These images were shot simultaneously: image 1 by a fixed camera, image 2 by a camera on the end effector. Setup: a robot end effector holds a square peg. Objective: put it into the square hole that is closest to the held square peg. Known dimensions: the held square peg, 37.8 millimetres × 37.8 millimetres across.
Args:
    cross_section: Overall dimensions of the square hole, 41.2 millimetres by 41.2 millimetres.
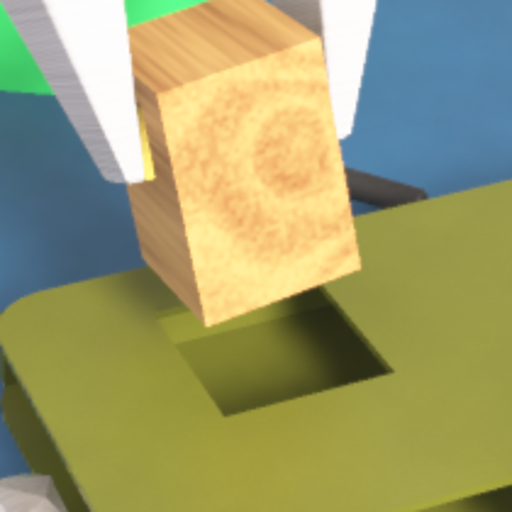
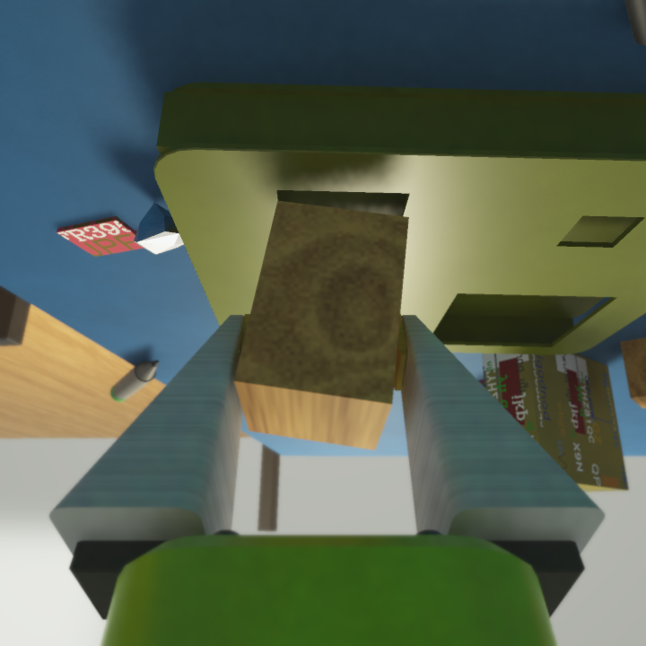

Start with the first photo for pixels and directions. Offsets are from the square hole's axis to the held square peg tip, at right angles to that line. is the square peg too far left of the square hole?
yes
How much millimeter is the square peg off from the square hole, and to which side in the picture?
5 mm to the left
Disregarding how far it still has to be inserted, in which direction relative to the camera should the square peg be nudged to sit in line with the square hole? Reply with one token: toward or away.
toward
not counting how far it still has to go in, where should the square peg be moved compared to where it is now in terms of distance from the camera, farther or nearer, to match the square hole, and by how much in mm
nearer, 10 mm
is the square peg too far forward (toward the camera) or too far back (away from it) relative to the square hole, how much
too far back, 10 mm
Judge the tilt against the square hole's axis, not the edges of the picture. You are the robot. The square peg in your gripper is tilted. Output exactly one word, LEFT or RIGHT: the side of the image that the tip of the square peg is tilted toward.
RIGHT
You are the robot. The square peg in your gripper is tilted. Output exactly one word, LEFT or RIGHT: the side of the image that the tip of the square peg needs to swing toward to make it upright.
LEFT
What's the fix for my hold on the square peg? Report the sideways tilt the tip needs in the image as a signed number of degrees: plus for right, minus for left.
-10°
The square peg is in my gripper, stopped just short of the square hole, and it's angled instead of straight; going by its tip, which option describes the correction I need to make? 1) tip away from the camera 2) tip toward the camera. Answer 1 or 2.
1
